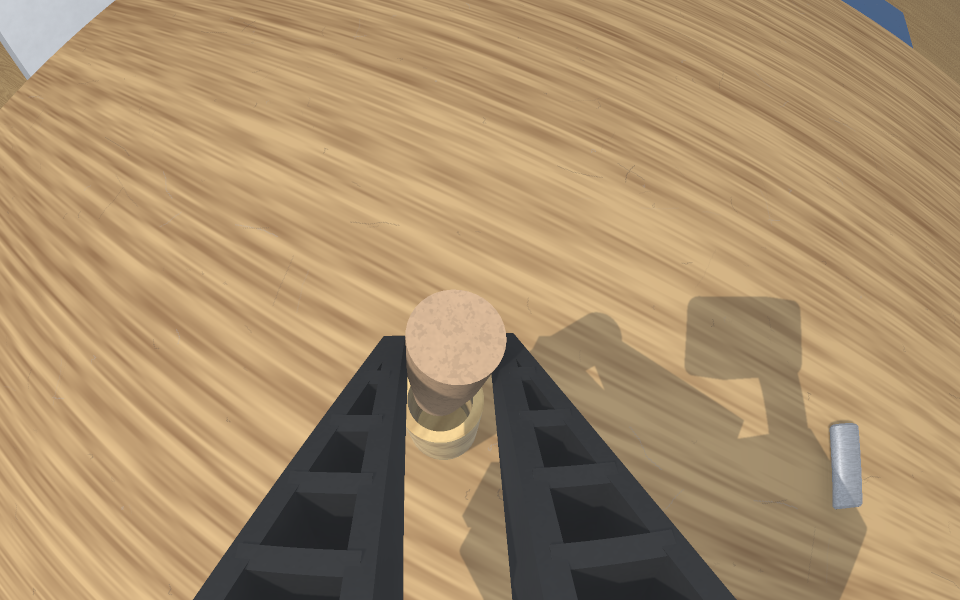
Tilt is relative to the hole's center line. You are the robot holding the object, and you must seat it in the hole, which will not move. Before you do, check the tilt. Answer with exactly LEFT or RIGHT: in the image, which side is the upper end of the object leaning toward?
RIGHT

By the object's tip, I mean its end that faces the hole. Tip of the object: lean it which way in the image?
Right
